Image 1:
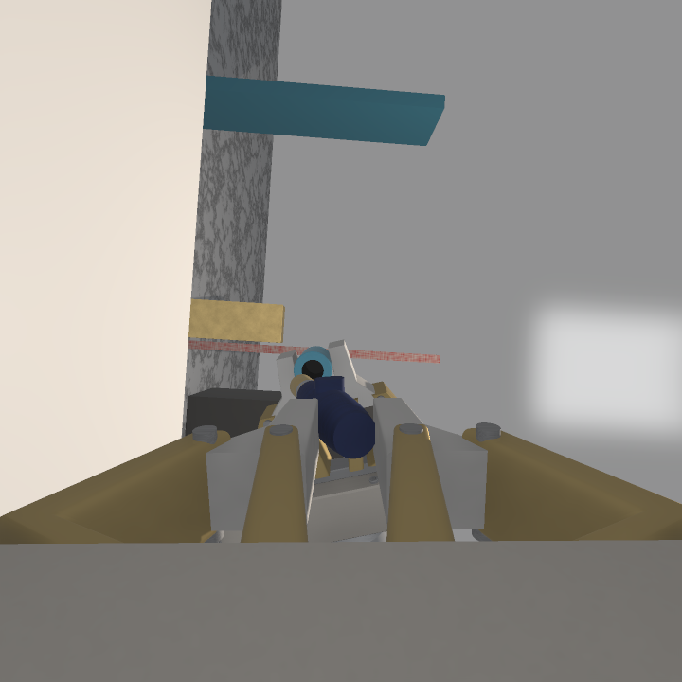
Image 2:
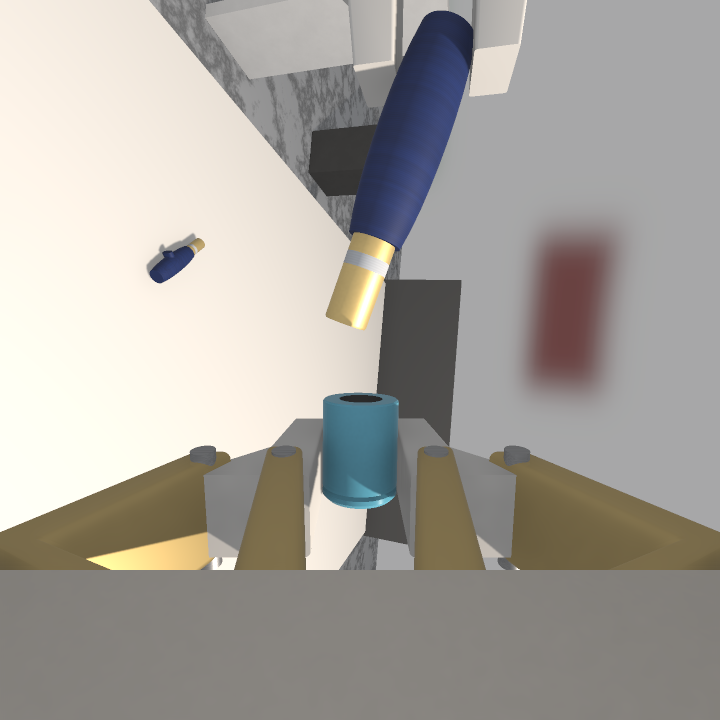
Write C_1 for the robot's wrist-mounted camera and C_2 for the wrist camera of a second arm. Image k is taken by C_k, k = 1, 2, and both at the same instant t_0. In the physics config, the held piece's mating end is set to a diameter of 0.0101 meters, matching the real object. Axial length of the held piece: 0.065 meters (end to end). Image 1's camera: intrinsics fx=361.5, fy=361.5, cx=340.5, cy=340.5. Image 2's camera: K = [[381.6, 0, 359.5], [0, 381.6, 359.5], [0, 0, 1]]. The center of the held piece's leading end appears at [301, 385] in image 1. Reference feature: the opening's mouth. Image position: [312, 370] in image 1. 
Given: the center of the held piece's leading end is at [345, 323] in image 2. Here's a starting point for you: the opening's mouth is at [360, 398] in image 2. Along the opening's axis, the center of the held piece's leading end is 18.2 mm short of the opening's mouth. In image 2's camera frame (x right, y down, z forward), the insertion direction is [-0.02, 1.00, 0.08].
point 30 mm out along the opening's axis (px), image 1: [306, 384]
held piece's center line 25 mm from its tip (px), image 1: [316, 399]
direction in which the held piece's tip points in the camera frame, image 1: [-0.32, -0.08, 0.94]
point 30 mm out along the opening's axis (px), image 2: [362, 274]
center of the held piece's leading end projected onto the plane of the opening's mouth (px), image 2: [344, 400]
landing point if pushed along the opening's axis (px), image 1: [305, 377]
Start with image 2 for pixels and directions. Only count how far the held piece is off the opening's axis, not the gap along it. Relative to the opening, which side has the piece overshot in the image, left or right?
Left
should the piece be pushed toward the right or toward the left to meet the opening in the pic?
toward the right
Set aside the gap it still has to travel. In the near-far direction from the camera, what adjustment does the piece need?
Move it farther from the camera.
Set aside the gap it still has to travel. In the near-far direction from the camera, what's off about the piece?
It's too near the camera.
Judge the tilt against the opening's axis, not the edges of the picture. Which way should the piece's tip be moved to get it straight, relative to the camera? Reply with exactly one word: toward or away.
toward
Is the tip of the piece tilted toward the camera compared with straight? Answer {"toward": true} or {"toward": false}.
{"toward": false}
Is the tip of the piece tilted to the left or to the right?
The tip is tilted to the left.
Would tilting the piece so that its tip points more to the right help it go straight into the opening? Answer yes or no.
yes
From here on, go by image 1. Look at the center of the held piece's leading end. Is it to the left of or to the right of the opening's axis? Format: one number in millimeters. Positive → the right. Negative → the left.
-3.4
